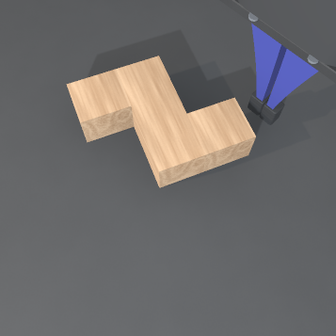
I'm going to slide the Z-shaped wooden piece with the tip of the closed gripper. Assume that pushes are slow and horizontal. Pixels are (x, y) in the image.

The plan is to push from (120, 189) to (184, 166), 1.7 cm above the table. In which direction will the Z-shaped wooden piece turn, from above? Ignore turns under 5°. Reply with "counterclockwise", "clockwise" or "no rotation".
counterclockwise
